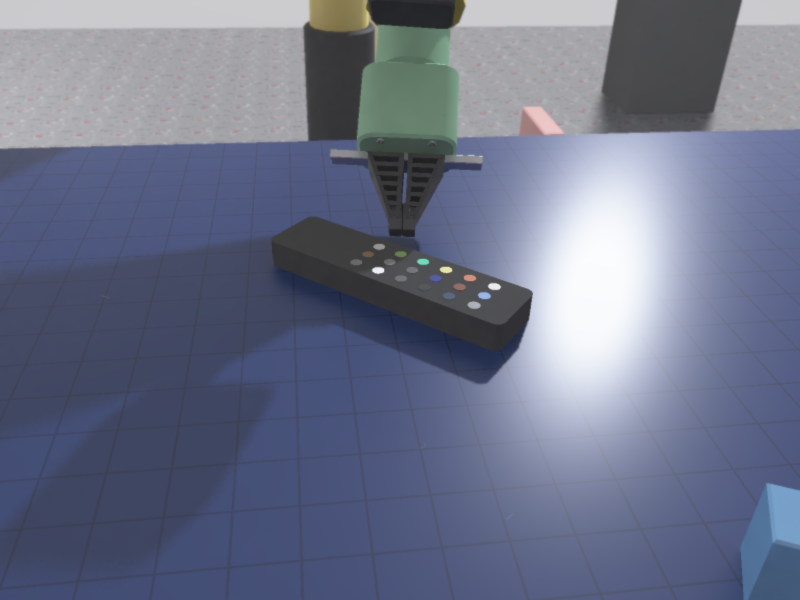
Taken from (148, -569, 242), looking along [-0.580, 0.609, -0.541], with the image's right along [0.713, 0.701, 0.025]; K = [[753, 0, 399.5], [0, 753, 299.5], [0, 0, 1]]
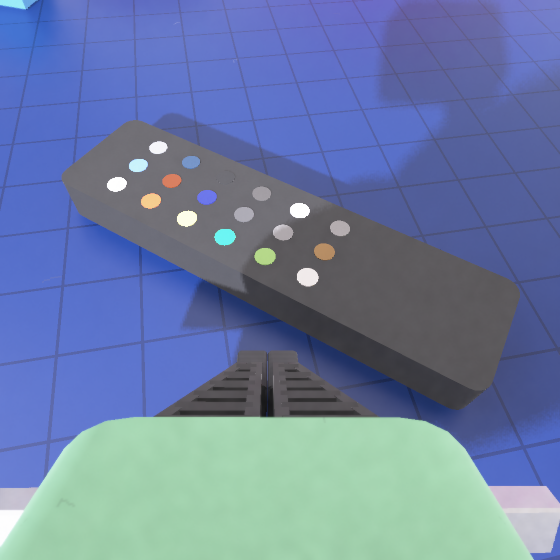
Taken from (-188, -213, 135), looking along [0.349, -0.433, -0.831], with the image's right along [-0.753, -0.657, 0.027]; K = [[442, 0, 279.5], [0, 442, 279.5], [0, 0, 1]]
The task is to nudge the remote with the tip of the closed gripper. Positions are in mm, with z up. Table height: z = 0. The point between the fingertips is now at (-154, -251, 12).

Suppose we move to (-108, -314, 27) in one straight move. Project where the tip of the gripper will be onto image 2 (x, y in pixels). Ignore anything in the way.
(288, 151)

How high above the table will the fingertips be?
27 mm

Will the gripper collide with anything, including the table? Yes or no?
Yes
